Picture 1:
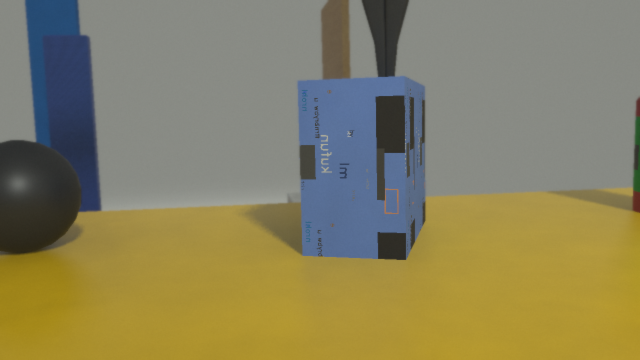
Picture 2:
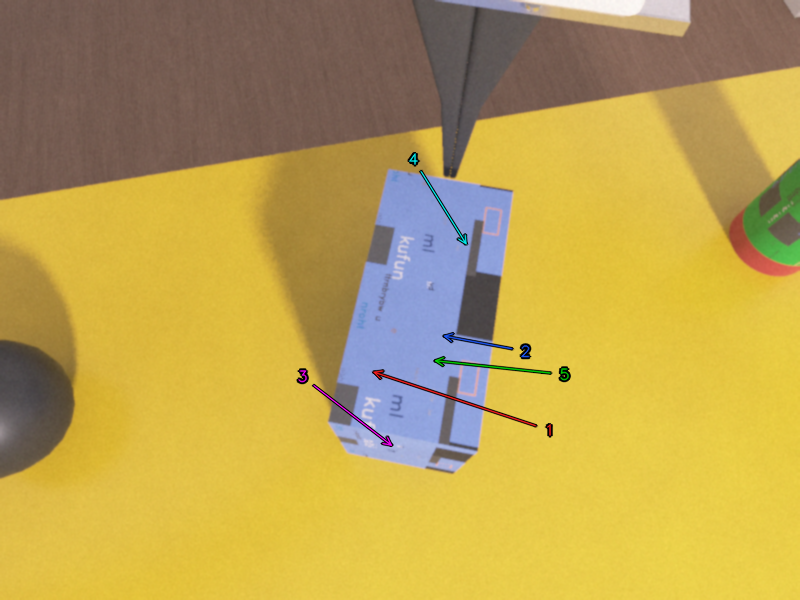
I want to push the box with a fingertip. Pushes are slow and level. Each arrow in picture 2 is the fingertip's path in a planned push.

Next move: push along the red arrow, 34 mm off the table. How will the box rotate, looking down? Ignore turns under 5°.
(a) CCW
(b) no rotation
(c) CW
c
